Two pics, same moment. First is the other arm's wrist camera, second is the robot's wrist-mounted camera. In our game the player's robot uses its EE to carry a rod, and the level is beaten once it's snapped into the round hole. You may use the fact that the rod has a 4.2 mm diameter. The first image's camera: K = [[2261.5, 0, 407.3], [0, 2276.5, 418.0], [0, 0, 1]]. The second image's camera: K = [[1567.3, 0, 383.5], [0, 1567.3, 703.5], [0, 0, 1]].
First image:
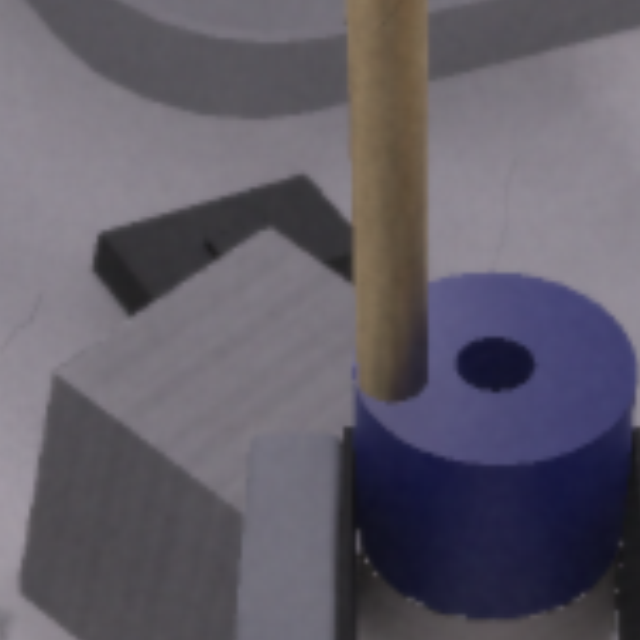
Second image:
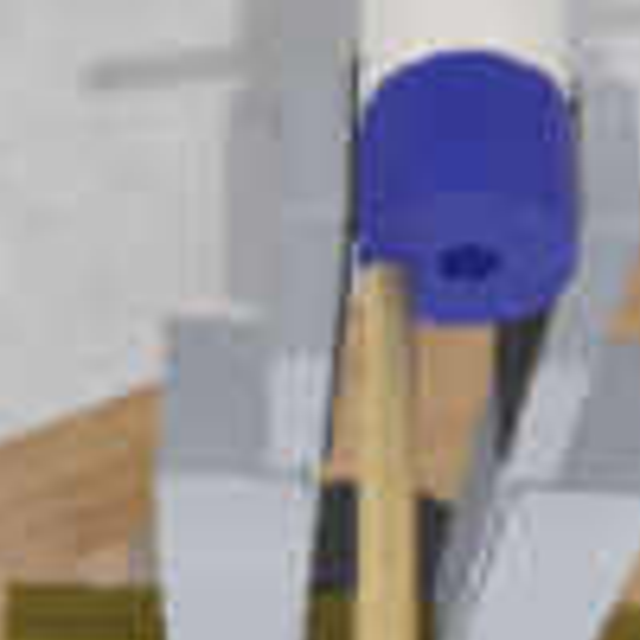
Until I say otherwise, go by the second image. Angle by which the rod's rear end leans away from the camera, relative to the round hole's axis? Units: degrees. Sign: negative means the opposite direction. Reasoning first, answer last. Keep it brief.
Tip at (388, 275)
30 mm back along its center line: (385, 622)
If it were straight, that would be at (388, 625)
The difference has a component of 2.1 px toward the camera
At about 5.67 px/mm, that's 2.1 / 5.67 = 0.4 mm
Its rear end leans asin(0.4 / 30) = 1° that way, so its tip points away from the camera
Final answer: -1
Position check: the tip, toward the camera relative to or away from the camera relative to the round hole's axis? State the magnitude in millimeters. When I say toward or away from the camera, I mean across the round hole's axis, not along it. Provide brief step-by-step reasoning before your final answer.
The second image: tip at (388, 275), round hole at (468, 264)
The first image: tip at (393, 382), round hole at (495, 364)
Let g be the gap along the axis, d the offset away from the second image's camera, and s the offset to the right in the second image
s ≈ -6.3 mm
In the second image it looks 0.6 mm out along the axis: 0.8 g + 0.6 d + 0.02 s = 0.6
In the first image it looks -1.3 mm out along the axis: 0.74 g - 0.66 d + 0.12 s = -1.3
Solving: g = 0.2 mm, d = 1.0 mm
Final answer: away, 1.0 mm
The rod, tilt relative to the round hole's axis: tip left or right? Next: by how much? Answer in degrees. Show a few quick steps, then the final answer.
Tip at (388, 275)
30 mm back along its center line: (385, 622)
If it were straight, that would be at (388, 625)
The difference has a component of 2.9 px left
At about 13.94 px/mm, that's 2.9 / 13.94 = 0.2 mm
Its rear end leans asin(0.2 / 30) = 0° that way
Final answer: 0 degrees
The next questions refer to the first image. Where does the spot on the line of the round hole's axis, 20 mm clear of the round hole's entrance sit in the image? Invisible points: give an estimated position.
(504, 86)
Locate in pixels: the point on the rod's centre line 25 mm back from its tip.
(386, 21)
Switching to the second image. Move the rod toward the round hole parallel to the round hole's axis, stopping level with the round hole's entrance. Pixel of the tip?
(388, 273)
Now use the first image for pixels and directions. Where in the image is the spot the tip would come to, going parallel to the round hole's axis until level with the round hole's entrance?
(393, 384)
